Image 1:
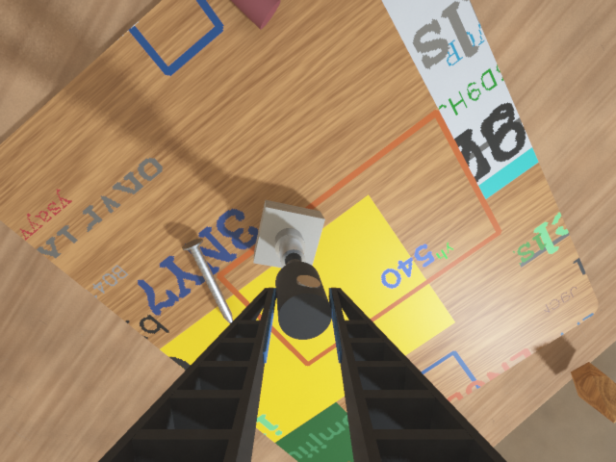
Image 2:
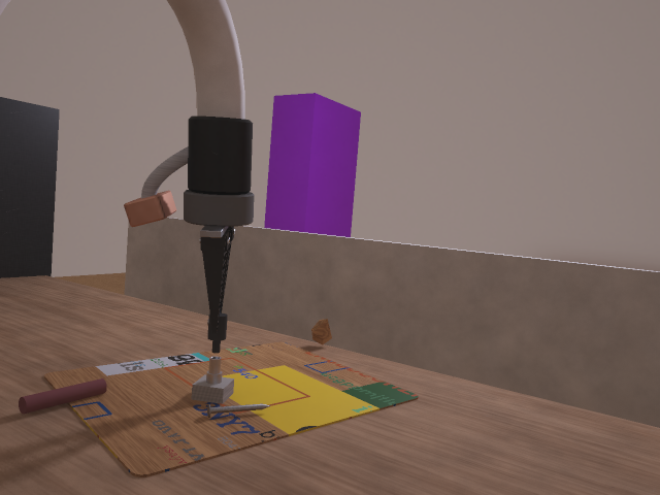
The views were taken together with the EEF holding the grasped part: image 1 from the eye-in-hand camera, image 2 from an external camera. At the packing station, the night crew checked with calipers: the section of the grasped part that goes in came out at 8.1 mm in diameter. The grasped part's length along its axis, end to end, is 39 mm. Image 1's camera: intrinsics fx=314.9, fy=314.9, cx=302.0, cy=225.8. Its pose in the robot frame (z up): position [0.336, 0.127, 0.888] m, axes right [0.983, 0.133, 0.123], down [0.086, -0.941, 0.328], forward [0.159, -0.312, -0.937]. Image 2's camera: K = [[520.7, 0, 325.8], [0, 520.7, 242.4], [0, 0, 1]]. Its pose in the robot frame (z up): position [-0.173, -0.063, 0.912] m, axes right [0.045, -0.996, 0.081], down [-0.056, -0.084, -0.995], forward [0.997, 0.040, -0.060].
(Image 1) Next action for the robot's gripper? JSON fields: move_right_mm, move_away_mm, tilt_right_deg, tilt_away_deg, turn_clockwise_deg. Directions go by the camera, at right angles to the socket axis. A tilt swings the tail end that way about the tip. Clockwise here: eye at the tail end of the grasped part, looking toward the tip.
{"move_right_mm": 0.1, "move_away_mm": 0.0, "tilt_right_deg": 0, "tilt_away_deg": 0, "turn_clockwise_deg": 0}
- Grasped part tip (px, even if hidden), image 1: x=294, y=266
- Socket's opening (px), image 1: x=293, y=260
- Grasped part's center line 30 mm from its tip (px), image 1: x=302, y=302
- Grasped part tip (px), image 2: x=215, y=352
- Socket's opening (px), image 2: x=215, y=357
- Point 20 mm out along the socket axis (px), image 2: x=216, y=338
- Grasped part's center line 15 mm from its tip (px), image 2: x=216, y=337
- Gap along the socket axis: 6.1 mm
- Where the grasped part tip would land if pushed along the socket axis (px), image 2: x=215, y=357
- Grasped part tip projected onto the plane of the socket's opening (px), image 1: x=293, y=260
